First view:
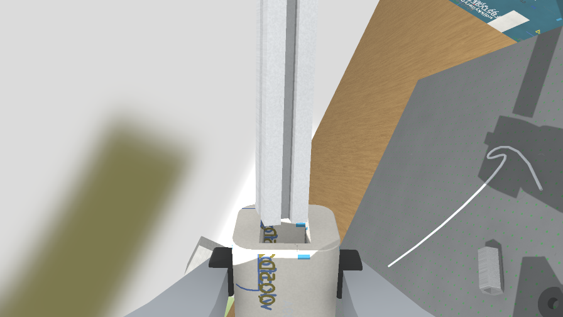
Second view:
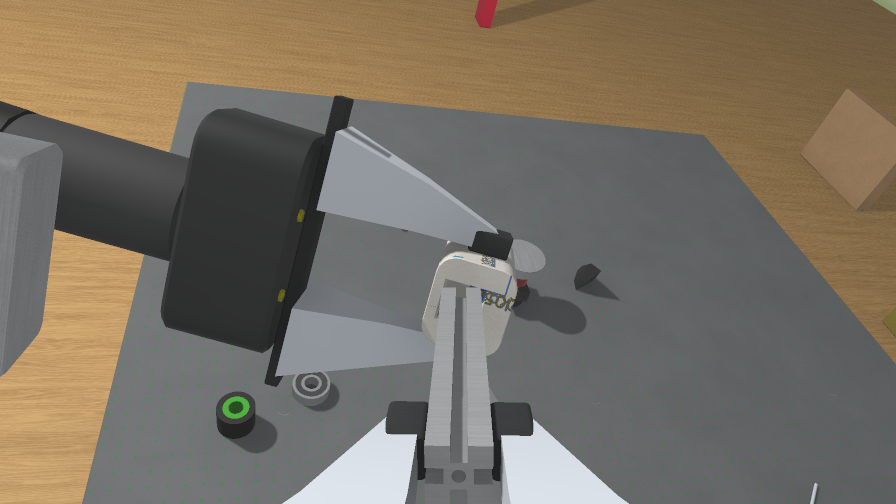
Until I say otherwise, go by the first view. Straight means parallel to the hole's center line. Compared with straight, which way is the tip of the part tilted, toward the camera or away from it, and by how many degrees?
Toward the camera, 3°

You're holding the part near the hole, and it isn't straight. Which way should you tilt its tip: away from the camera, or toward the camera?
away

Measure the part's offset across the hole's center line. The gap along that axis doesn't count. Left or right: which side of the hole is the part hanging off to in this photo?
left

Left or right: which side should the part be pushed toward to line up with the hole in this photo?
right

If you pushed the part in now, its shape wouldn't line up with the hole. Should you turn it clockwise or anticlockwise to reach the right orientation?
Turn it clockwise.

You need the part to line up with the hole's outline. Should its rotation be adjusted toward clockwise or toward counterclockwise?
It should be adjusted toward clockwise.
